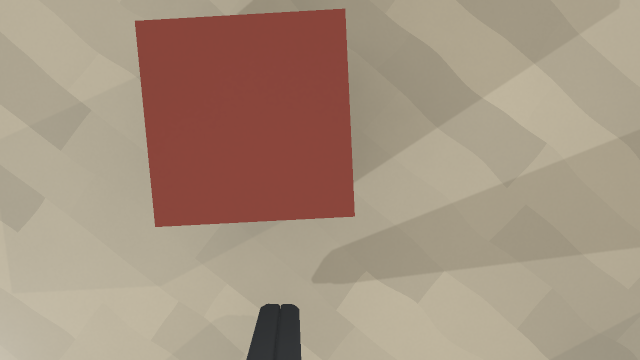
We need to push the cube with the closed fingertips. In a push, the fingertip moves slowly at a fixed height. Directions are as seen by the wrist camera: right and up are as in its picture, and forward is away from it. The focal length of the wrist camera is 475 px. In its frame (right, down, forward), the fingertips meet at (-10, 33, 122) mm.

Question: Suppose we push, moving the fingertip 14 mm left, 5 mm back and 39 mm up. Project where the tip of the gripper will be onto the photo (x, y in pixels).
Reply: (220, 158)

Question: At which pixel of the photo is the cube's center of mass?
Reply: (260, 121)

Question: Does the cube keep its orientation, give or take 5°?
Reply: No

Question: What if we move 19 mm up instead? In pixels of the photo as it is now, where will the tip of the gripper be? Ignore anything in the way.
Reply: (280, 235)

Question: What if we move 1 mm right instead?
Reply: (283, 310)

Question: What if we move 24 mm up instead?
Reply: (280, 215)
